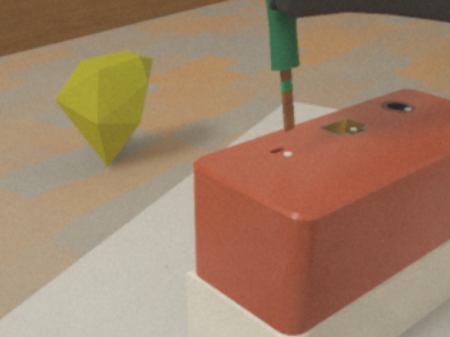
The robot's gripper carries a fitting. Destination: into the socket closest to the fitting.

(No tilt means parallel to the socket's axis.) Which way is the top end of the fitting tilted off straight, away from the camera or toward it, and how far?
Away from the camera, 7 degrees
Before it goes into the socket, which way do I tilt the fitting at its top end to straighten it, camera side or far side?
Camera side
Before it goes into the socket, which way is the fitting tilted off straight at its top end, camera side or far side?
Far side
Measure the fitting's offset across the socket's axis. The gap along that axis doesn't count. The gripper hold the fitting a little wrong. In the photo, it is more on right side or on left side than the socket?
Right side
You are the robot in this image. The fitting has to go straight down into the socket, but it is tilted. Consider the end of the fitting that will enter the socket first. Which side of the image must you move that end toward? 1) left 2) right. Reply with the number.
1
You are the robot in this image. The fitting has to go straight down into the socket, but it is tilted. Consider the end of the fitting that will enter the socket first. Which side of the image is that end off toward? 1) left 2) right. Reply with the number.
2
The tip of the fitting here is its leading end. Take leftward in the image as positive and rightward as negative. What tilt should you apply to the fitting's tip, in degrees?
8°
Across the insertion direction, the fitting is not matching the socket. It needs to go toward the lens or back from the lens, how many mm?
Back from the lens, 1.5 mm.
